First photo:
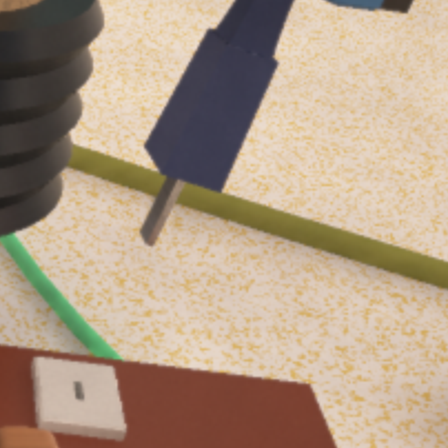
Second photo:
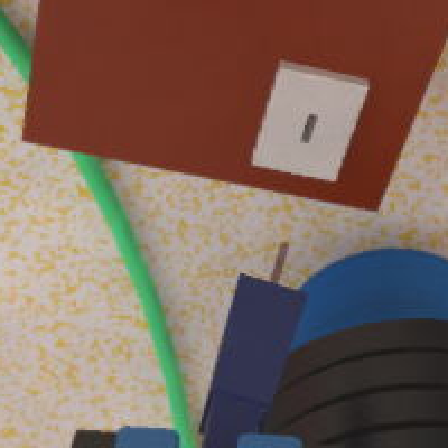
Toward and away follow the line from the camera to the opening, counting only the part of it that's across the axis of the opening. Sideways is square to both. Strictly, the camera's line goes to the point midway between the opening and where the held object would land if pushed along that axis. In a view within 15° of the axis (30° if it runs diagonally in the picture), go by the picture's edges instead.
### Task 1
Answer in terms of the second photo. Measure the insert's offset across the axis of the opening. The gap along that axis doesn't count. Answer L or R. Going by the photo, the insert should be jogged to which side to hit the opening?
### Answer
R

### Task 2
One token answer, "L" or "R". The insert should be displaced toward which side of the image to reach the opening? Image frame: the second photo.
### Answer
R

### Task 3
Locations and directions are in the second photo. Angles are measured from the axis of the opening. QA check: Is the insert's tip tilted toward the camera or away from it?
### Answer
The tip is tilted 3° toward the camera.

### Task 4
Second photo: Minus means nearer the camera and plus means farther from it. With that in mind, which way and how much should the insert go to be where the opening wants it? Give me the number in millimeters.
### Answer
-1.4 mm

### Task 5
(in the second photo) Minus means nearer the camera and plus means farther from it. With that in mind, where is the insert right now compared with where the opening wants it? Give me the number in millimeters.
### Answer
+1.4 mm

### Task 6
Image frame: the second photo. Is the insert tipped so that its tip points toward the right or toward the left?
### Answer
Its tip points toward the right.

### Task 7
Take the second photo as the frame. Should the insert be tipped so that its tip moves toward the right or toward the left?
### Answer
Its tip should move toward the left.

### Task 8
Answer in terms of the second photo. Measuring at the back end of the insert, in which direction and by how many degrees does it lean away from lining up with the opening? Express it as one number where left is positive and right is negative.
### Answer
+13°
